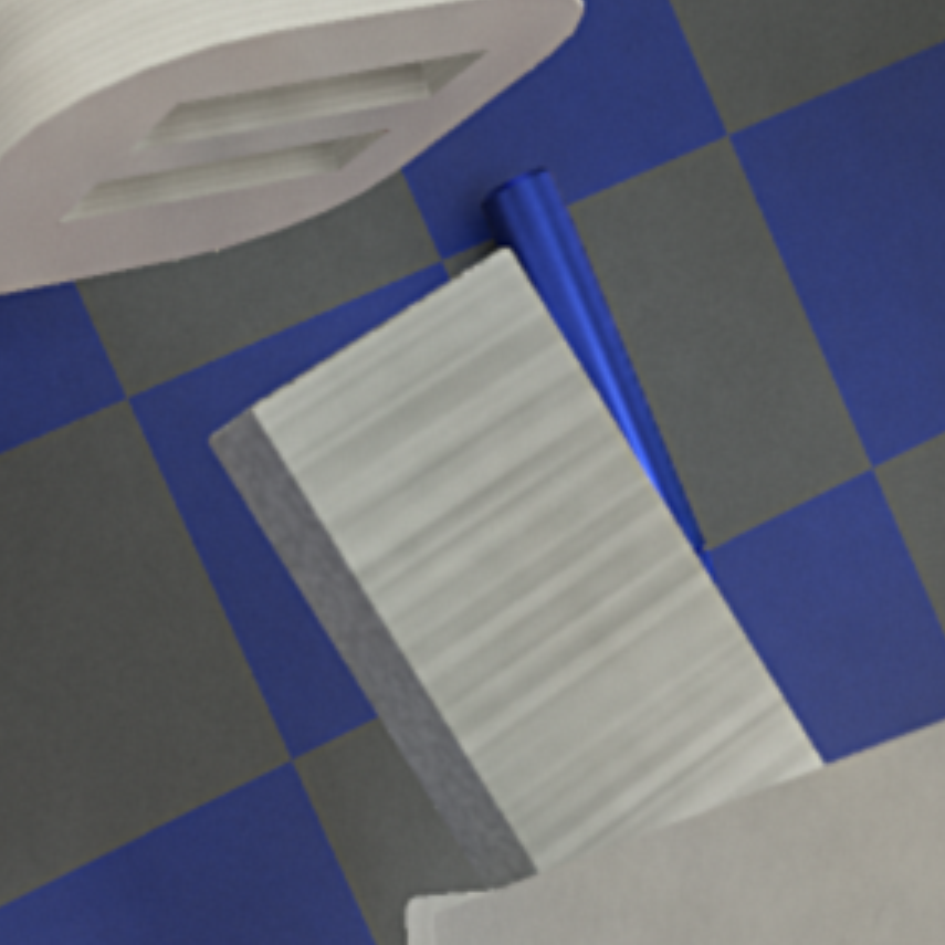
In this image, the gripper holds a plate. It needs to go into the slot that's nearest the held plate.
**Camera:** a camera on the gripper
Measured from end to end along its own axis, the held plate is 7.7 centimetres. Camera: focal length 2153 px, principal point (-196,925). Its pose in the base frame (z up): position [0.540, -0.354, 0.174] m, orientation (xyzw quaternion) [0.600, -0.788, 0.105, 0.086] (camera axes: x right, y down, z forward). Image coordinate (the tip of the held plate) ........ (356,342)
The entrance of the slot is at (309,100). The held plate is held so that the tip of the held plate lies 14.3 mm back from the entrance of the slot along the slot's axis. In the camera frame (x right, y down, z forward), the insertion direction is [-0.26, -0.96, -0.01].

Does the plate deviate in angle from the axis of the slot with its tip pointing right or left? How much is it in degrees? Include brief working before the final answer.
Tip at (356,342)
30 mm back along its center line: (606,748)
If it were straight, that would be at (481,806)
The difference has a component of 137.2 px right
At about 16.85 px/mm, that's 137.2 / 16.85 = 8.1 mm
Its back end leans asin(8.1 / 30) = 16° that way, so its tip points left
Answer: left, 16°
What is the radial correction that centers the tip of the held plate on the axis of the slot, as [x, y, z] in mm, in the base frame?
[0.0, 0.8, 3.2]
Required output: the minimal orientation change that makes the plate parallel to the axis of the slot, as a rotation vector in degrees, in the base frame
[0, -2, -17]
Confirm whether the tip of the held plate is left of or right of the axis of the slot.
left
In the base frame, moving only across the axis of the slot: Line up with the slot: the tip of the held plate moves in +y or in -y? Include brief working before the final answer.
Move right ≈ 1.0 mm, along [0.00, -0.83, 0.55]
Move away from the camera ≈ -3.1 mm, along [0.00, -0.55, -0.83]
y: 1.0 × -0.83 + -3.1 × -0.55 = 0.9 mm
Answer: +y
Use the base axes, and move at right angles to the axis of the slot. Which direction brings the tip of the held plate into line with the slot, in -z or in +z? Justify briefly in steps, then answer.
Move right ≈ 1.0 mm, along [0.00, -0.83, 0.55]
Move away from the camera ≈ -3.1 mm, along [0.00, -0.55, -0.83]
z: 1.0 × 0.55 + -3.1 × -0.83 = 3.1 mm
Answer: +z
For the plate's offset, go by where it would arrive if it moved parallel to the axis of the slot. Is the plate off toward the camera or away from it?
away
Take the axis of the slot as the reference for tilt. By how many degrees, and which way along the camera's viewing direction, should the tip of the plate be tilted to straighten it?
8° away from the camera
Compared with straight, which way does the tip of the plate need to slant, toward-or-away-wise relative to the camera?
Away from the camera
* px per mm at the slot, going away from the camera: 4.7
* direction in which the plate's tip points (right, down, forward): [-0.54, -0.84, -0.05]
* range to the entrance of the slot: 14.4 cm
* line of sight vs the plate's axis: 88°
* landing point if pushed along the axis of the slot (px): (296,120)
